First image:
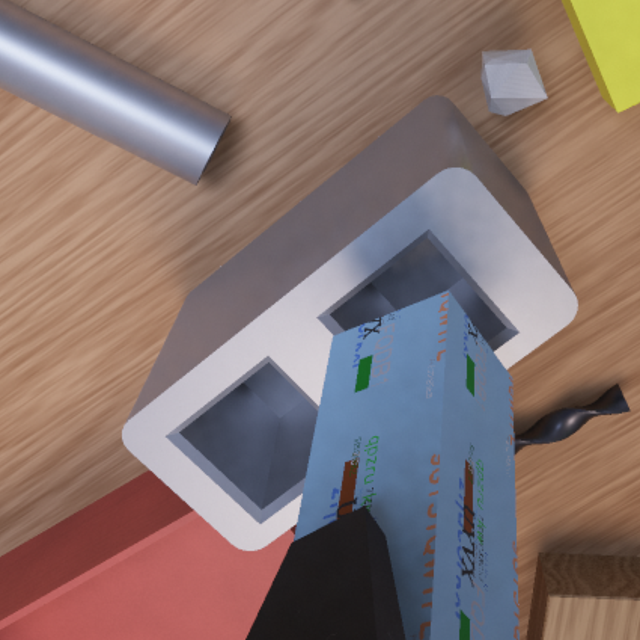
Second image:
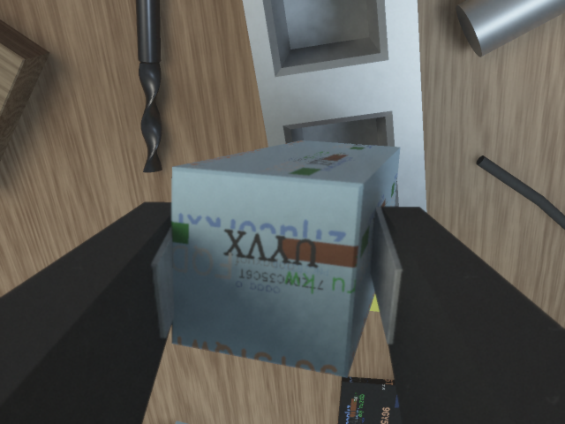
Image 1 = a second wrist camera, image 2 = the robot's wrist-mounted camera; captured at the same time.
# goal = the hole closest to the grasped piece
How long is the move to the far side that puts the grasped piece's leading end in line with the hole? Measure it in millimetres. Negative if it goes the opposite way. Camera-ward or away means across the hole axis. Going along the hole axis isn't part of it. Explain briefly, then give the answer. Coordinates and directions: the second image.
The second image: tip at (346, 192), hole at (342, 169)
The first image: tip at (423, 355), hole at (418, 324)
Let g be the gap along the axis, d the offset away from the second image's camera, and s the offset to the right in the second image
s ≈ 0.5 mm
In the second image it looks 6.6 mm out along the axis: 0.35 g + 0.94 d = 6.6
In the first image it looks 6.5 mm out along the axis: 0.44 g - 0.5 d - 0.75 s = 6.5
Solving: g = 16.6 mm, d = 0.8 mm
So: -0.8
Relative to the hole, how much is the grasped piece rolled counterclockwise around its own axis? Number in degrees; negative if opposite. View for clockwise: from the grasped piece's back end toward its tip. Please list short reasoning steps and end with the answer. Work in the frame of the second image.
Across its tip, its midline runs from (300, 188) to (393, 196)
Matched to the hole, that would run from (301, 195) to (393, 189)
So it's rolled about 9° clockwise
So: -9
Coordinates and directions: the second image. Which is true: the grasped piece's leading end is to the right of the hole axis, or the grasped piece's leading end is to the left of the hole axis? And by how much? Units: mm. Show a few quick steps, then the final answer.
Tip at (346, 192), hole at (342, 169)
Gap along the axis ≈ 16.6 mm
Pushed straight in, it lands at (344, 172)
Its miss has a component of 1.5 px right
Scale that way ≈ 3.2 px/mm
Offset = 1.5 / 3.2 = 0.5 mm
So: 0.5 mm right
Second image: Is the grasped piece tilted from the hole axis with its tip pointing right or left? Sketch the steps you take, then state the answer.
Tip at (346, 192)
50 mm back along its center line: (303, 231)
If it were straight, that would be at (355, 291)
The difference has a component of 45.9 px left
At about 5.18 px/mm, that's 45.9 / 5.18 = 8.9 mm
Its back end leans asin(8.9 / 50) = 10° that way, so its tip points right
So: Right
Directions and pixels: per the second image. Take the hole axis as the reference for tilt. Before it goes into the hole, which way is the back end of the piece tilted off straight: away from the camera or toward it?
The back end is tilted 15° toward the camera.
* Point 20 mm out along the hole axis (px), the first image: (422, 367)
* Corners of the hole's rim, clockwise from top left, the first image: (328, 318), (427, 240), (507, 331), (410, 403)
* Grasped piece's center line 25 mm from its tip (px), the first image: (416, 450)
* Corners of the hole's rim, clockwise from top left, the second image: (290, 131), (386, 118), (392, 206), (303, 215)
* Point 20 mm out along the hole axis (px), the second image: (344, 194)
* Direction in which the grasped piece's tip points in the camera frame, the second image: [0.28, -0.18, 0.94]
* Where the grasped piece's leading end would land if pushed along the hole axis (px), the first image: (420, 321)
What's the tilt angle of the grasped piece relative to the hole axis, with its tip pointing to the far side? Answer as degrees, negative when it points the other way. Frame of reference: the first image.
-17
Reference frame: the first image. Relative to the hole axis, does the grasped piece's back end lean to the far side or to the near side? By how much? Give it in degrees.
17° to the far side
